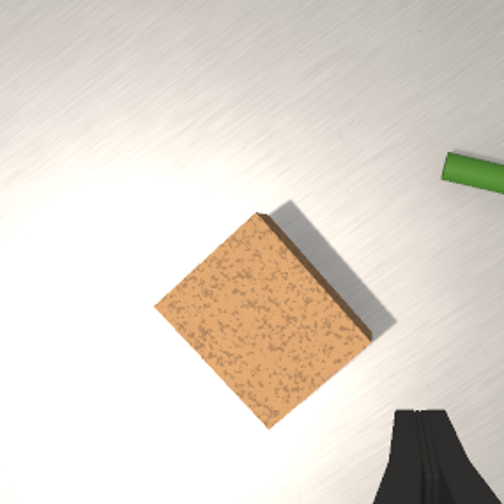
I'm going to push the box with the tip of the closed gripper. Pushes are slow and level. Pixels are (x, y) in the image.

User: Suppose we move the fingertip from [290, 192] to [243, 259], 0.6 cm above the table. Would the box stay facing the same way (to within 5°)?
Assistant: No
